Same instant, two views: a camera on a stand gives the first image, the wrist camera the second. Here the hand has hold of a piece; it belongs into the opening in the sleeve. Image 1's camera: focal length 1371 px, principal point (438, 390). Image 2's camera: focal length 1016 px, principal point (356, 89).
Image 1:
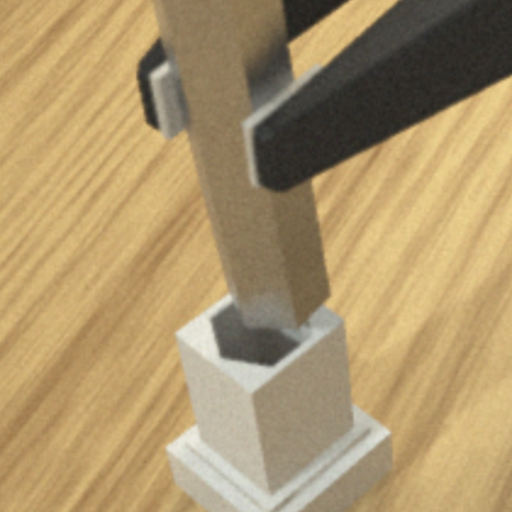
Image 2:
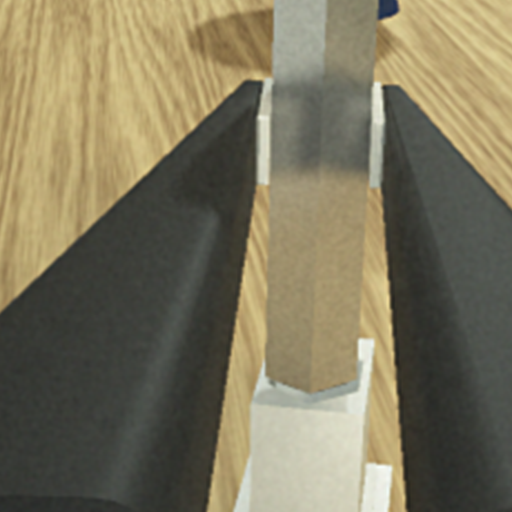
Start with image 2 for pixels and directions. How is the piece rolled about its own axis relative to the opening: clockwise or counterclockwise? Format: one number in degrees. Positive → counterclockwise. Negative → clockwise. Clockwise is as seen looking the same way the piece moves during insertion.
7

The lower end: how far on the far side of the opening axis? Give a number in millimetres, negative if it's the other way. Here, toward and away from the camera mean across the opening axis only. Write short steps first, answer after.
Image 2: lower end at (311, 368), opening at (315, 370)
Image 1: lower end at (280, 296), opening at (260, 326)
Let g be the gap along the axis, d the offset away from image 2's camera, and s the offset to the right in image 2
s ≈ -0.8 mm
In image 2 it looks 0.3 mm out along the axis: 0.81 g + 0.59 d = 0.3
In image 1 it looks 4.2 mm out along the axis: 0.66 g - 0.51 d + 0.56 s = 4.2
Solving: g = 3.6 mm, d = -4.4 mm
Answer: -4.4

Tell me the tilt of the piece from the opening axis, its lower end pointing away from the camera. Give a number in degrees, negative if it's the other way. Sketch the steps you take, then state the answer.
If it were straight, the piece would be seen about 54° from end-on
It's seen about 57° from end-on
Its top leans 57 - 54 = 3° away from the camera, so its lower end points toward the camera
Answer: -3

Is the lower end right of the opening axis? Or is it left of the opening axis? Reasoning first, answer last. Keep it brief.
Lower end at (311, 368), opening at (315, 370)
Gap along the axis ≈ 3.6 mm
Pushed straight in, it lands at (310, 387)
Its miss has a component of 4.9 px left
Scale that way ≈ 6.18 px/mm
Offset = 4.9 / 6.18 = 0.8 mm
Answer: left

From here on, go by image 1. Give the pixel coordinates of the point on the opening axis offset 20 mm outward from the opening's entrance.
(245, 237)

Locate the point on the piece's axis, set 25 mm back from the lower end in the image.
(256, 185)

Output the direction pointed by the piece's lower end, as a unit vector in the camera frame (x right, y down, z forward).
[0.04, 0.58, 0.82]

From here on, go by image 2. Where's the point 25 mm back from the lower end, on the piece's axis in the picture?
(317, 224)

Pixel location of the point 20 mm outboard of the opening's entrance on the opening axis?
(320, 263)

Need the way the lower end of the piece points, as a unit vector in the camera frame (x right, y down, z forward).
[-0.05, 0.95, 0.30]

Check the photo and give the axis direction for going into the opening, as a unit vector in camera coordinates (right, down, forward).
[-0.05, 0.93, 0.35]

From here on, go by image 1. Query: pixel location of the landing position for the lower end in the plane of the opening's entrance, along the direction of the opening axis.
(282, 311)

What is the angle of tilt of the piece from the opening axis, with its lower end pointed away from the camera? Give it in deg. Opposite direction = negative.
2

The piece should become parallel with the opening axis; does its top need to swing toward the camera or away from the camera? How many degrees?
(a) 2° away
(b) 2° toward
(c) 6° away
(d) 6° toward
a

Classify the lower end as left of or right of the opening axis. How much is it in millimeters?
right, 3.8 mm

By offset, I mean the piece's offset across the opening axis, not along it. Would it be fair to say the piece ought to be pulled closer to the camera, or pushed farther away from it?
pulled

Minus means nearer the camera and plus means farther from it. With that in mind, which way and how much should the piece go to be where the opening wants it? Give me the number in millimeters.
-2.5 mm
